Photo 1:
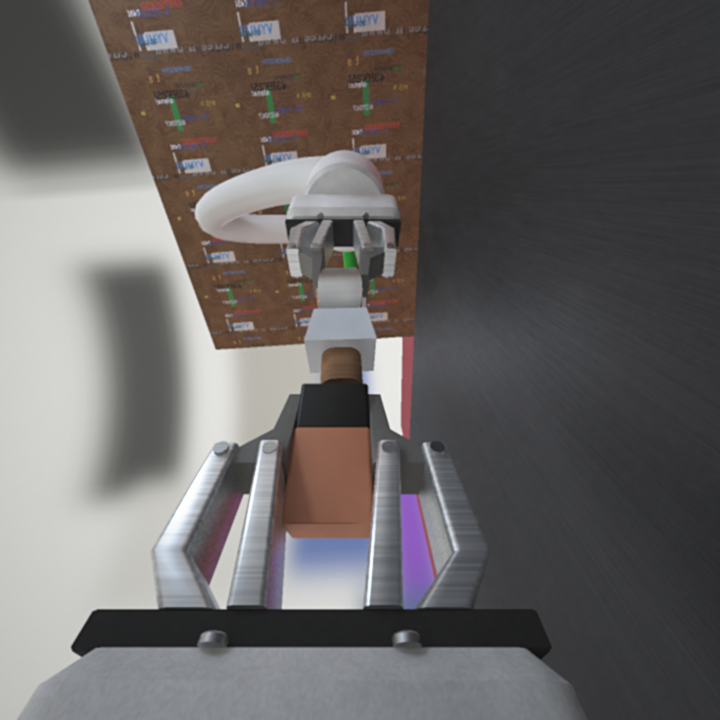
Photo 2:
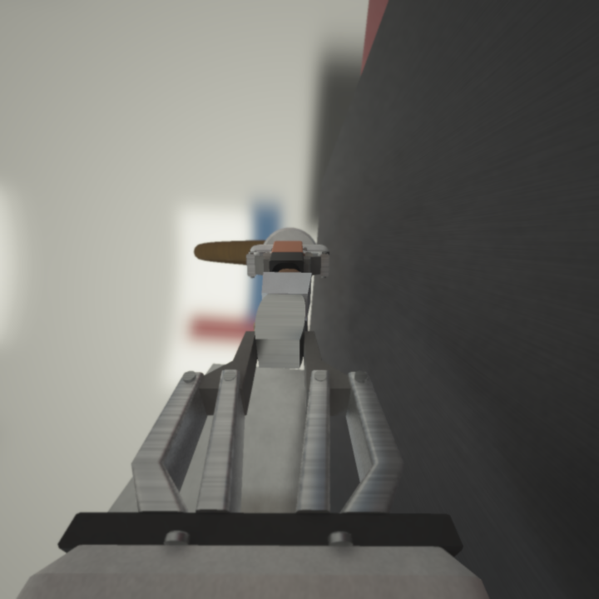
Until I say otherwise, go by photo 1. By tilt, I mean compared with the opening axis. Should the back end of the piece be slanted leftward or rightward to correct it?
It should be slanted rightward.

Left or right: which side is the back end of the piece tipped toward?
Left

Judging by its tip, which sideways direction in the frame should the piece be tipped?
Left

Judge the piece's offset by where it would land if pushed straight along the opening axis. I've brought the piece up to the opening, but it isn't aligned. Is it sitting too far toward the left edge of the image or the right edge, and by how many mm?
The right edge, 2.2 mm

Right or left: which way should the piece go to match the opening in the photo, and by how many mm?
Left, 2.2 mm

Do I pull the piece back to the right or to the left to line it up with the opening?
left
